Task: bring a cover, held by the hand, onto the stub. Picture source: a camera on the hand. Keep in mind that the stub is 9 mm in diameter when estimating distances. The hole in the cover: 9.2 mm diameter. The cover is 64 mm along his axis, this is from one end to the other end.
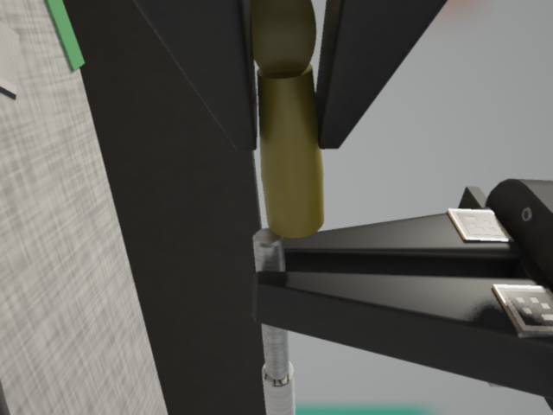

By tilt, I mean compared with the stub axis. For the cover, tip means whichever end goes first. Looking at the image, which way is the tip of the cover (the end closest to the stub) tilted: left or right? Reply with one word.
right
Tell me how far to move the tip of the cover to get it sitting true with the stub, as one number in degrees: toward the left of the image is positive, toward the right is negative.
2°
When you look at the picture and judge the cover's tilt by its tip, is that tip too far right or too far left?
The tip is too far right.
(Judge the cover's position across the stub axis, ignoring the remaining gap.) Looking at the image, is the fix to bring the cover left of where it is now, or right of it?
The fix is to bring it left.
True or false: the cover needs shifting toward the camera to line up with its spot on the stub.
True
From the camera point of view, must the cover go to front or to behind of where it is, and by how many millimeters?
To front, 6.1 mm
